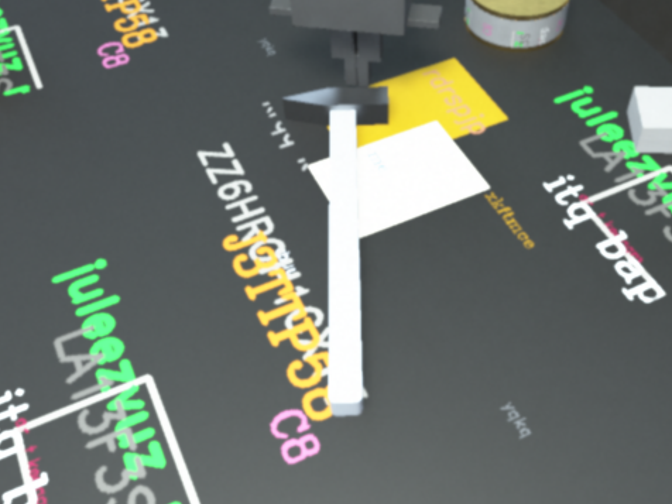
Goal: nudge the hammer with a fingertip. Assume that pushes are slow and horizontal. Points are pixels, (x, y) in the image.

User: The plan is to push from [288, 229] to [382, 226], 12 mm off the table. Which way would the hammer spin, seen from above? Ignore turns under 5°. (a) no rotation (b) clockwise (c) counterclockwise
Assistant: c
